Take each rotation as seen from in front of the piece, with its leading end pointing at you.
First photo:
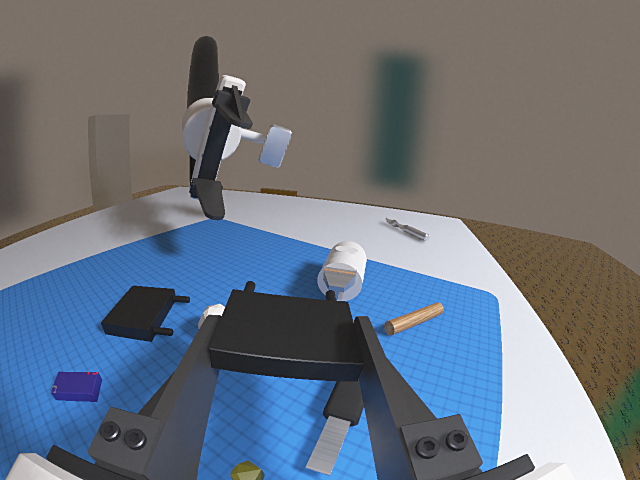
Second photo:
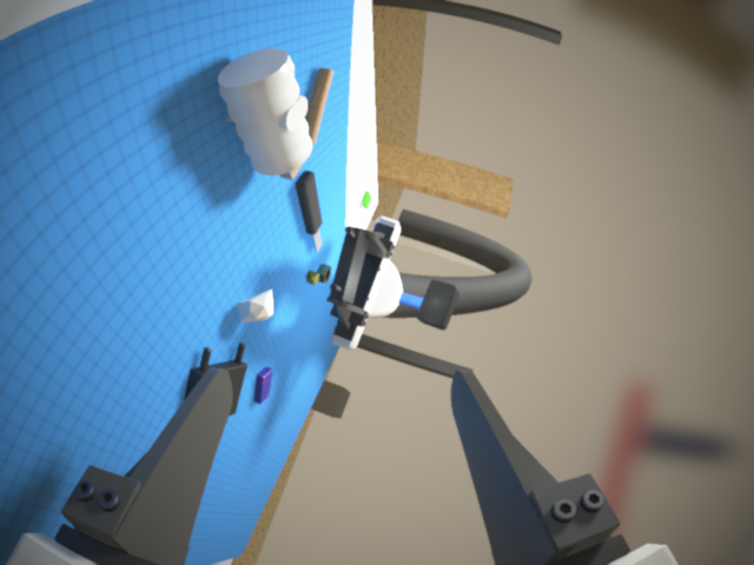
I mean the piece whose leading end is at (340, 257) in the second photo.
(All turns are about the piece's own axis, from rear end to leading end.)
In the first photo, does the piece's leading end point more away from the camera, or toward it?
away
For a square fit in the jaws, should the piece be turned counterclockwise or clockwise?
clockwise
